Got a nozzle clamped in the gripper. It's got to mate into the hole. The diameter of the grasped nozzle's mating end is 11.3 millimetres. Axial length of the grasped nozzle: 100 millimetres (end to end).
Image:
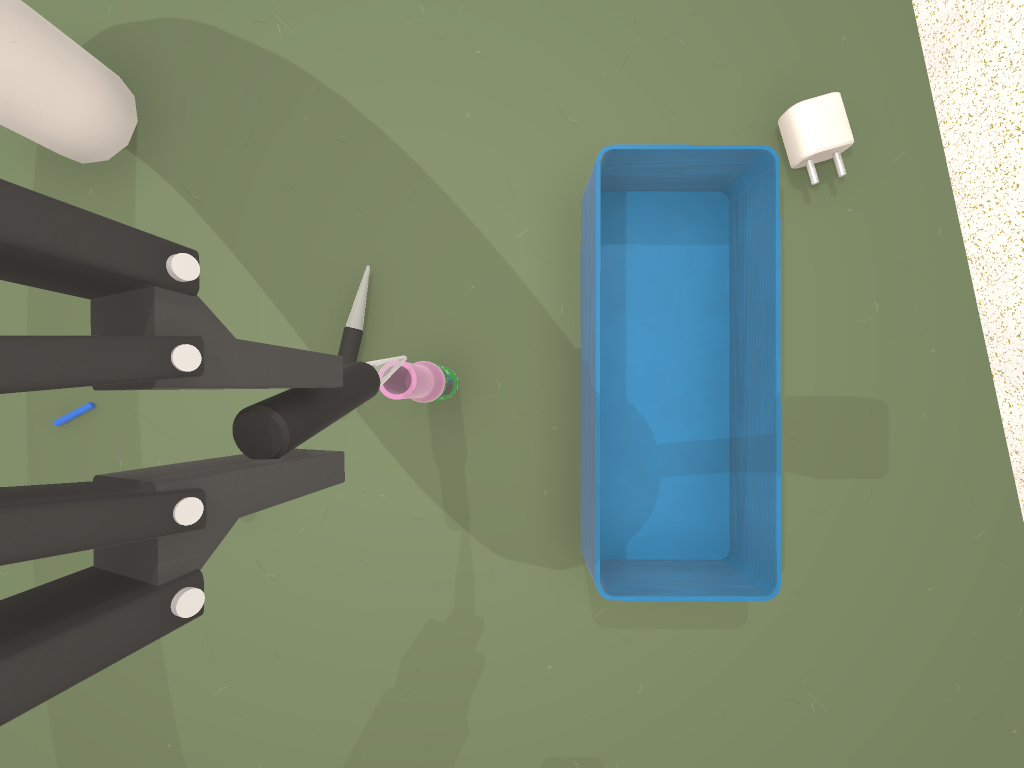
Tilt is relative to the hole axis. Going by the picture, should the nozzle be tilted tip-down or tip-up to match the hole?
tip-down
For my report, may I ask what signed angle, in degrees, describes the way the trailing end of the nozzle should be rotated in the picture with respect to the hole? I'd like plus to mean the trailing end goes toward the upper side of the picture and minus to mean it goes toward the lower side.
+13°
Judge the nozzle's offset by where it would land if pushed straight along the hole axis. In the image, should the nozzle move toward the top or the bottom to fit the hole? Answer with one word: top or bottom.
bottom
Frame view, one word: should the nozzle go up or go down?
down
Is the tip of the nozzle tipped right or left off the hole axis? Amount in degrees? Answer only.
5° right
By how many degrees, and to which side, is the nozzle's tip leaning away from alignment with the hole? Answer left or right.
5 degrees, right
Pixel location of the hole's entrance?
[396, 379]
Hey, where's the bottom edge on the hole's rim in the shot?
[396, 394]
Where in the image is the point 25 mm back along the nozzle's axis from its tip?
[382, 369]
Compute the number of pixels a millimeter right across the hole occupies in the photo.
2.3
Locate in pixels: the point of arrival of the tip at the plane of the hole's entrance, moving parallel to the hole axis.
[407, 359]
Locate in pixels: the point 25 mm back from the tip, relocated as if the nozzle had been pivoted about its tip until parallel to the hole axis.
[388, 353]
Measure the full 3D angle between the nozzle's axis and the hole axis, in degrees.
14
